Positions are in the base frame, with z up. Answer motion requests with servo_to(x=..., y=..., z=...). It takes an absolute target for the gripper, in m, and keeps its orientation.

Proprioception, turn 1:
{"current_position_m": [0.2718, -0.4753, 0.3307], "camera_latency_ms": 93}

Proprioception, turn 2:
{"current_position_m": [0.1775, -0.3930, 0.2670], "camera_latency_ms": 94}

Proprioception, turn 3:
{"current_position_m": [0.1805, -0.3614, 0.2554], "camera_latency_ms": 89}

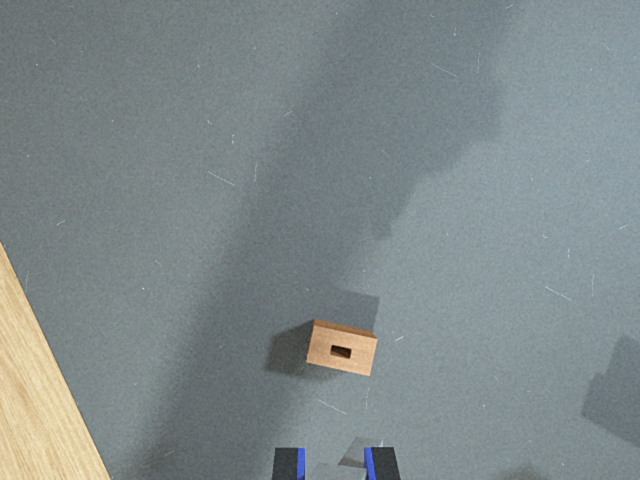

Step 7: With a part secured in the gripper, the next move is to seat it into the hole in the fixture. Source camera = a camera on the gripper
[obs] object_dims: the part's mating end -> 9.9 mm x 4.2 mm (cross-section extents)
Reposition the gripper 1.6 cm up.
servo_to(x=0.1805, y=-0.3614, z=0.2714)
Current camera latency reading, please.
89 ms
